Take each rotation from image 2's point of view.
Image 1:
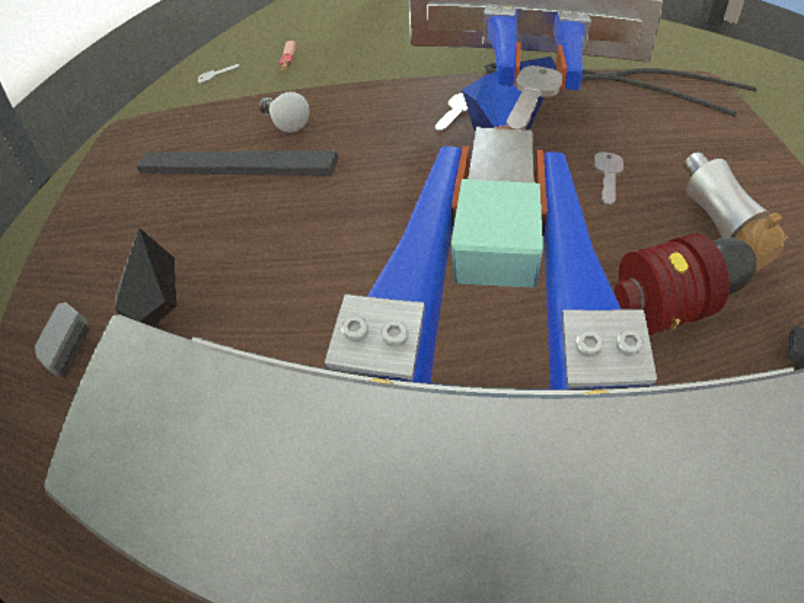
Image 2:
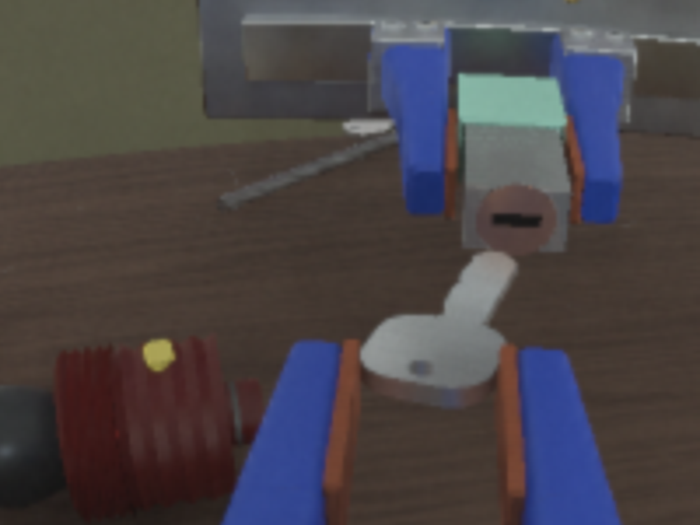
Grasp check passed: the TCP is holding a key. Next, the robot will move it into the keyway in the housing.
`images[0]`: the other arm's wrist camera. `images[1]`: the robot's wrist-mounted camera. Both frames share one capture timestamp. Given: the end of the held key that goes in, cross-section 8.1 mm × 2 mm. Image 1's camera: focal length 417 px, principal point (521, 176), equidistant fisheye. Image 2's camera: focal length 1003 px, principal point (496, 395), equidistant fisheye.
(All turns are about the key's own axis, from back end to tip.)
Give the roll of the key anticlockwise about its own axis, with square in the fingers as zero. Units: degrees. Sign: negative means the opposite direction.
-1
